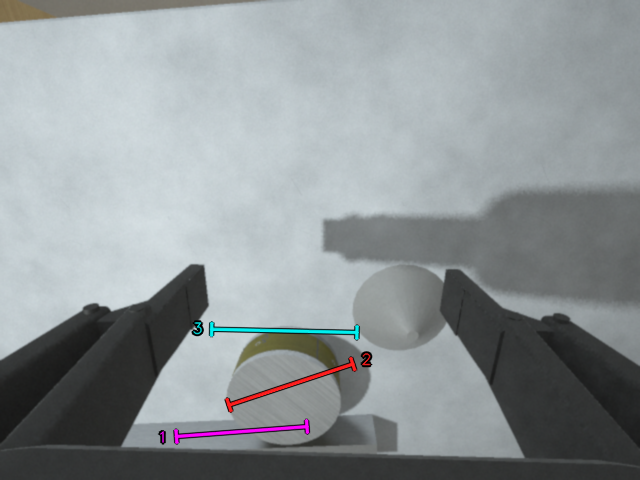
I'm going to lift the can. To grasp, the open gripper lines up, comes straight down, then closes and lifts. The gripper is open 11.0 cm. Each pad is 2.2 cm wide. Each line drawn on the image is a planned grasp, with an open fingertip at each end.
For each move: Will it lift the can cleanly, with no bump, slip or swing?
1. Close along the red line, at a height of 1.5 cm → Yes.
